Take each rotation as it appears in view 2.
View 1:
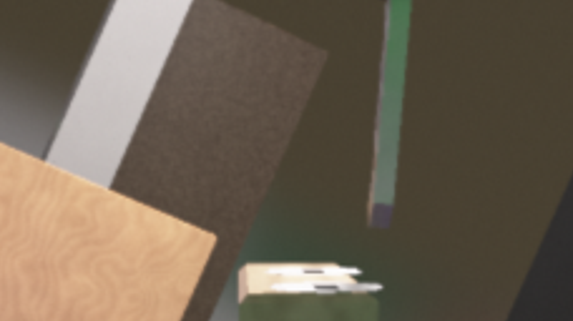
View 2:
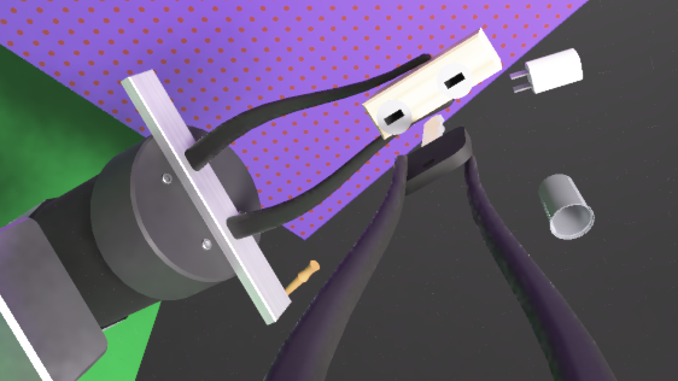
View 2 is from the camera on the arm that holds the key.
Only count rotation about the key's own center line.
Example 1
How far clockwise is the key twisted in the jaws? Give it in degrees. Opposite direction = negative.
-30
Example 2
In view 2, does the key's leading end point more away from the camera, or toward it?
away
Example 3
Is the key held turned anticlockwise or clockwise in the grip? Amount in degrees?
anticlockwise, 30°
